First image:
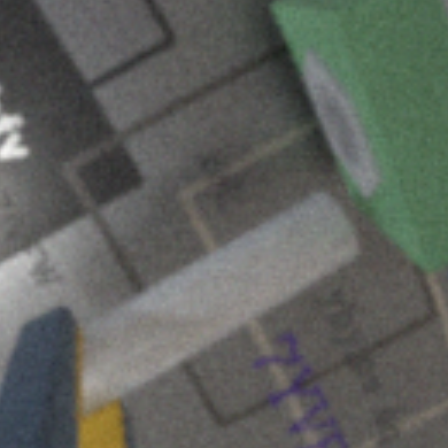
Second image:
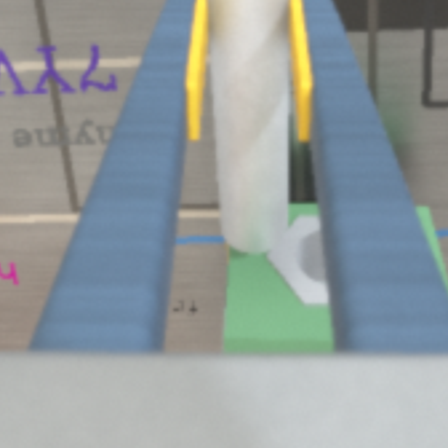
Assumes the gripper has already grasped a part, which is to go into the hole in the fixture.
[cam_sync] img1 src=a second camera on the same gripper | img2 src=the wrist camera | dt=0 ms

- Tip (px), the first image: [336, 224]
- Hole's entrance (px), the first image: [339, 125]
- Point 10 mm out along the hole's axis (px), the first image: [297, 144]
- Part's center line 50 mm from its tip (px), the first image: [144, 337]
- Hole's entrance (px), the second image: [336, 256]
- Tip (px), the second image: [254, 224]
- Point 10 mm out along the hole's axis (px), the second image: [338, 225]
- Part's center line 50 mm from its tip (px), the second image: [250, 74]
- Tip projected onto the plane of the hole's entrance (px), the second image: [254, 251]
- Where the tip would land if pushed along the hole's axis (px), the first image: [369, 209]

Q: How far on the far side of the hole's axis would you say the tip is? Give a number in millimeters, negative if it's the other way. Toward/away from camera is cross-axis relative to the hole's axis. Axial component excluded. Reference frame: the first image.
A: +9

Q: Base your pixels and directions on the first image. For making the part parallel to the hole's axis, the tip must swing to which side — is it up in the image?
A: No

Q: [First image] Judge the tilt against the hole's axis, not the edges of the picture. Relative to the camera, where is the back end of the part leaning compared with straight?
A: Toward the camera

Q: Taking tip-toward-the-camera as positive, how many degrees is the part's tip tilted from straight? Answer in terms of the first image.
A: -10 degrees

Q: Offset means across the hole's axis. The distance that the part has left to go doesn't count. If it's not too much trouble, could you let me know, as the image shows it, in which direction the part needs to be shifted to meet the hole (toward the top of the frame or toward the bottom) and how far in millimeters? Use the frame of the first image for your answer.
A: Toward the top of the frame, 19 mm

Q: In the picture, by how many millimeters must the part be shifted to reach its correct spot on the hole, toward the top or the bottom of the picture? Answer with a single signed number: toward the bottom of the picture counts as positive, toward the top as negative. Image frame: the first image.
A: -19 mm
